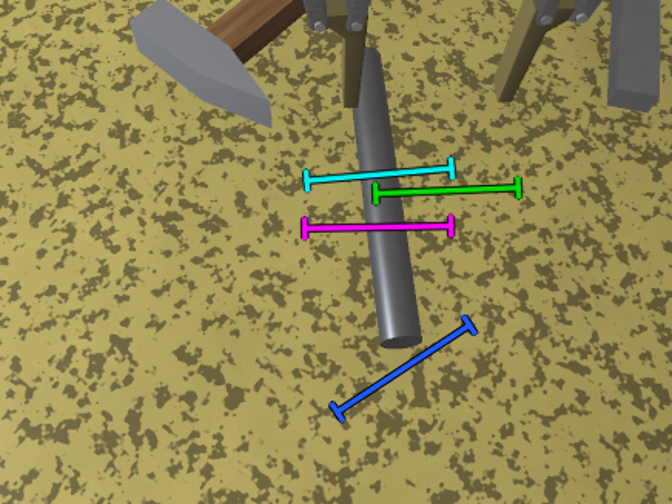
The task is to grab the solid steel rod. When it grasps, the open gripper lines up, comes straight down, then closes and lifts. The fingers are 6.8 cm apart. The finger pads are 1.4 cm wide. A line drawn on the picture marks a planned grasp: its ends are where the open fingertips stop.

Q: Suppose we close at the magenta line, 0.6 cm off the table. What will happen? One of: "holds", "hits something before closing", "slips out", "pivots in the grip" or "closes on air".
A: holds
